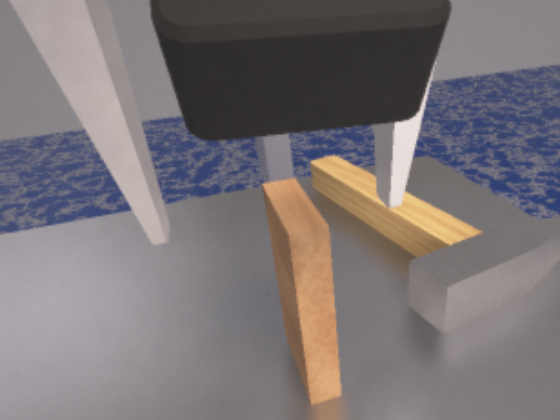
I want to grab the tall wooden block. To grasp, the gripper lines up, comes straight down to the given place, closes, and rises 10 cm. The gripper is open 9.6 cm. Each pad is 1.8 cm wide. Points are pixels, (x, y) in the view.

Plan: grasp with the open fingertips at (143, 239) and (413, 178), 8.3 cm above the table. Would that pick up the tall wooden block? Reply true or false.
false
